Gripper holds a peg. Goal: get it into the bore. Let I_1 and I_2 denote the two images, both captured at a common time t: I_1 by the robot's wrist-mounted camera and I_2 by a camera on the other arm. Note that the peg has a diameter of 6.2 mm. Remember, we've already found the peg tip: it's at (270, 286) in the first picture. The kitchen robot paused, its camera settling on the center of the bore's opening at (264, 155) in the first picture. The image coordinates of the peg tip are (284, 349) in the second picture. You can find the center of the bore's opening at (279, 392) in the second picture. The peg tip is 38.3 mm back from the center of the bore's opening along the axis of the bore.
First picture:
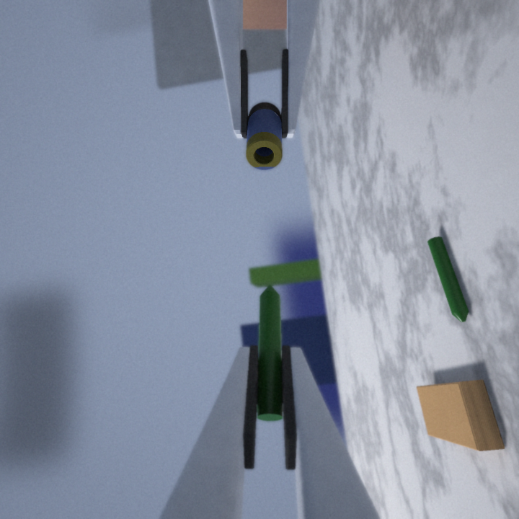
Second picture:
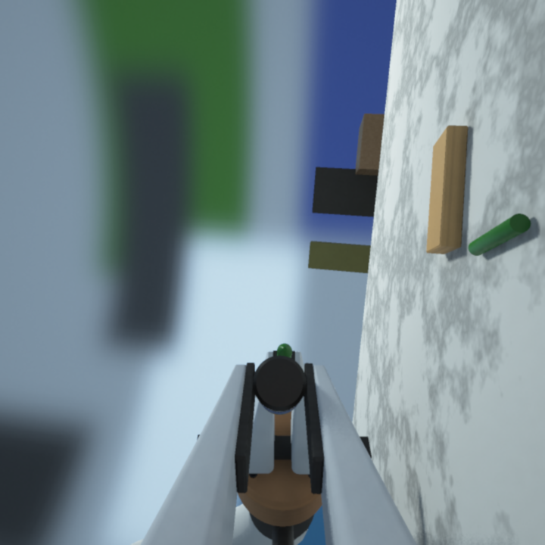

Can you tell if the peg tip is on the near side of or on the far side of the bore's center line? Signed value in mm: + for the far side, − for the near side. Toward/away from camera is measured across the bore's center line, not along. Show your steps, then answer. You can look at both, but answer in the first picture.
Leading end at (270, 286), bore at (264, 155)
Gap along the axis ≈ 38.3 mm
Pushed straight in, it lands at (270, 200)
Its miss has a component of 44.7 px to the far side
Scale that way ≈ 2.29 px/mm
Offset = 44.7 / 2.29 = 19.5 mm
Final answer: 19.5
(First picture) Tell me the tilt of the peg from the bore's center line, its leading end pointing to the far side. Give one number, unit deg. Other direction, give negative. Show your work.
Leading end at (270, 286)
30 mm back along its center line: (269, 386)
If it were straight, that would be at (269, 386)
The difference has a component of 0.0 px to the far side
At about 1.42 px/mm, that's 0.0 / 1.42 = 0.0 mm
Its rear end leans asin(0.0 / 30) = 0° that way
Final answer: 0
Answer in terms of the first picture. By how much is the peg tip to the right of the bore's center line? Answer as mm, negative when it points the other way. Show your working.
Leading end at (270, 286), bore at (264, 155)
Gap along the axis ≈ 38.3 mm
Pushed straight in, it lands at (270, 200)
Its miss has a component of 6.4 px right
Scale that way ≈ 2.87 px/mm
Offset = 6.4 / 2.87 = 2.2 mm
Final answer: 2.2
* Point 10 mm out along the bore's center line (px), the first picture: (263, 175)
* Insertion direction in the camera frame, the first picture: [0.02, -0.77, 0.63]
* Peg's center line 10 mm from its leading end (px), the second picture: (284, 353)
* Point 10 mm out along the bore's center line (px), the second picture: (279, 395)
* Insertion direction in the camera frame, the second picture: [-0.01, -0.39, -0.92]
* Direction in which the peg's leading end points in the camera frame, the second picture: [-0.01, -0.39, -0.92]
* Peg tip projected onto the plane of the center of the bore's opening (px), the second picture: (286, 324)
